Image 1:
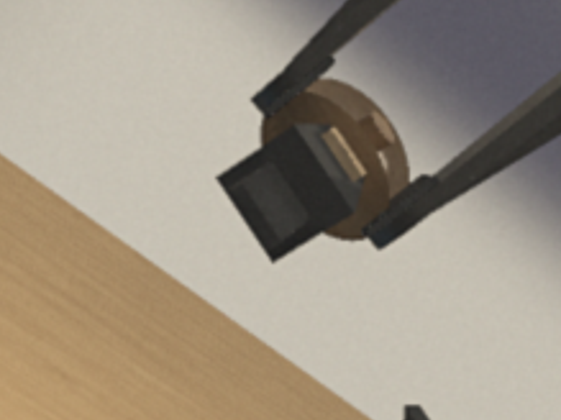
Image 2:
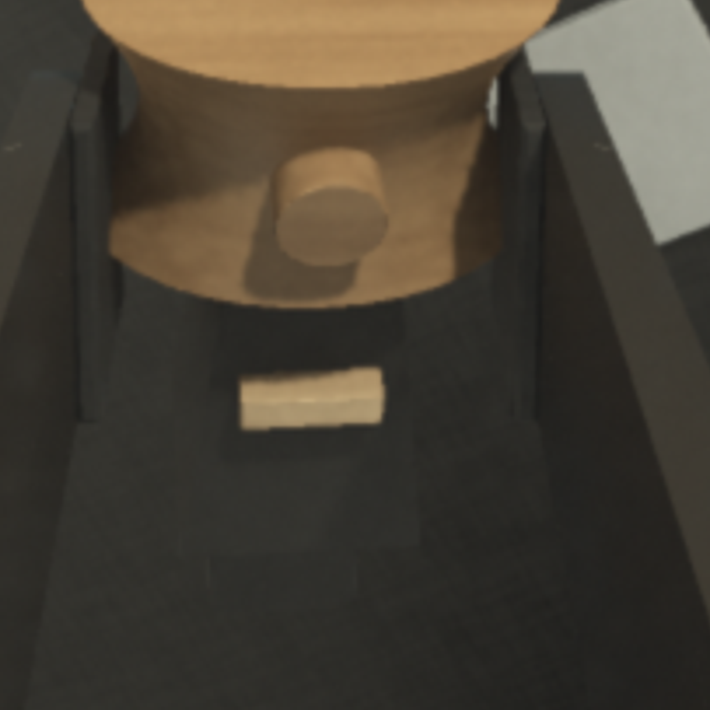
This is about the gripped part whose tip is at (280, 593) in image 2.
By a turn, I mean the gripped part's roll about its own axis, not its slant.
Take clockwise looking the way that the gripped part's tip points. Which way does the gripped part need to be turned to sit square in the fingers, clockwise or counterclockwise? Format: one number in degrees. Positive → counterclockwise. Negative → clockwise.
-6
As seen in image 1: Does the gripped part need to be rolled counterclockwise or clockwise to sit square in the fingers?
Counterclockwise
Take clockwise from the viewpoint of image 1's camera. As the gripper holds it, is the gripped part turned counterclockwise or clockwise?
Clockwise
